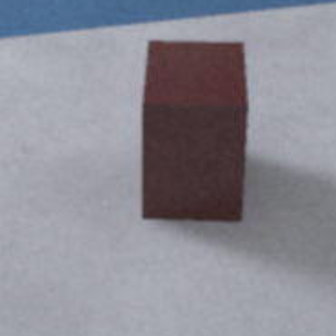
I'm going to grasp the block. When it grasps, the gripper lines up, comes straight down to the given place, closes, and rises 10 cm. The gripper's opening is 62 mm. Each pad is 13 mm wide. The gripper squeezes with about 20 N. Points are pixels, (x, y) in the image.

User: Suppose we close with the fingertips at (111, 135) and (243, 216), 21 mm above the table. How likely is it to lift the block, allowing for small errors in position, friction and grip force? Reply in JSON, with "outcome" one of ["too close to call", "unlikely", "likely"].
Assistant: {"outcome": "unlikely"}
